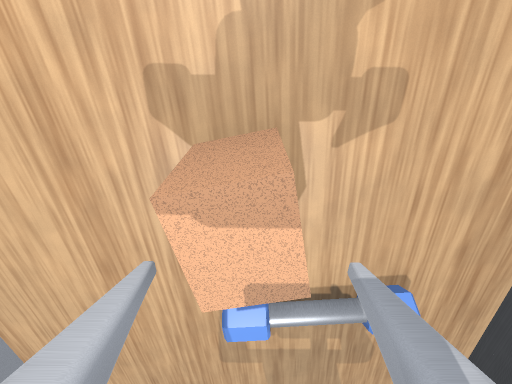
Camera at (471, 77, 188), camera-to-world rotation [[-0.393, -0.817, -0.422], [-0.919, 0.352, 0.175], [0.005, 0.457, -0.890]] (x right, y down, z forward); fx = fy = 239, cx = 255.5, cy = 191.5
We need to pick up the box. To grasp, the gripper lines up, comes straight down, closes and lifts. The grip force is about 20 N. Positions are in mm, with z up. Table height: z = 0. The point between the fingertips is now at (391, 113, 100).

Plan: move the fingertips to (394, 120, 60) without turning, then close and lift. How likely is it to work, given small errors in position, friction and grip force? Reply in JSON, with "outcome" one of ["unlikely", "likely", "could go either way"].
{"outcome": "likely"}
